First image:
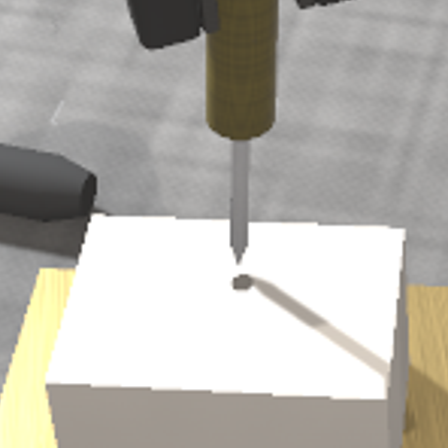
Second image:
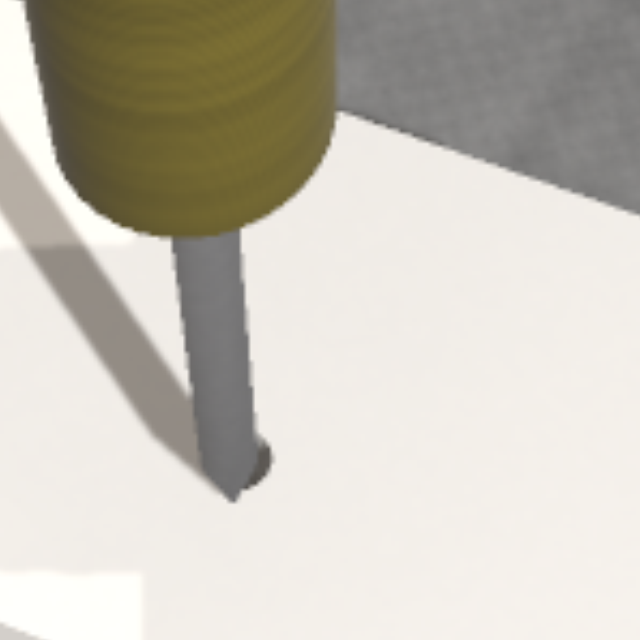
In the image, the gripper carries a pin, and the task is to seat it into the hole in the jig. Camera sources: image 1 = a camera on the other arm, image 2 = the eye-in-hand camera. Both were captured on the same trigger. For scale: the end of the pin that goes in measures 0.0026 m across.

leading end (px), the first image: (238, 264)
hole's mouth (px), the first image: (242, 282)
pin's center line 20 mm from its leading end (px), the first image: (240, 164)
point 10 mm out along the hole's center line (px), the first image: (237, 236)
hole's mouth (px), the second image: (236, 458)
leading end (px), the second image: (233, 498)
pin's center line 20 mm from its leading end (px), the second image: (207, 258)
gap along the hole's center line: 1.1 mm
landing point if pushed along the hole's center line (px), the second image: (232, 510)
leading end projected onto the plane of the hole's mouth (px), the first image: (239, 269)
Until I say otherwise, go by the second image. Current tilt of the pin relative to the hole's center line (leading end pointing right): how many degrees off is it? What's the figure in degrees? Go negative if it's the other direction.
+5.1
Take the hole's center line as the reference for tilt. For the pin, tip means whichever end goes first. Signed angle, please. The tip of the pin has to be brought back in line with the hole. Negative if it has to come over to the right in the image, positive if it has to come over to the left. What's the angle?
5.1°
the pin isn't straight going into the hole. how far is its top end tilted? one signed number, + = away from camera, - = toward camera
-1.5°
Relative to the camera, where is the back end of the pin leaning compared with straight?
Toward the camera
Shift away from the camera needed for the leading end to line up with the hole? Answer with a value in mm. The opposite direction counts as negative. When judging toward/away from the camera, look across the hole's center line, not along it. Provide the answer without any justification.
+2.8
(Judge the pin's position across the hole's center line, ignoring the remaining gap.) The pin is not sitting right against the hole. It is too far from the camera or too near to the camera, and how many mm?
Too near to the camera, by 2.8 mm.
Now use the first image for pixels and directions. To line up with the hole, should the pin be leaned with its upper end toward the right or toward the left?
Its upper end should be leaned toward the left.
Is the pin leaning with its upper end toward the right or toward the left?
Its upper end is leaning toward the right.
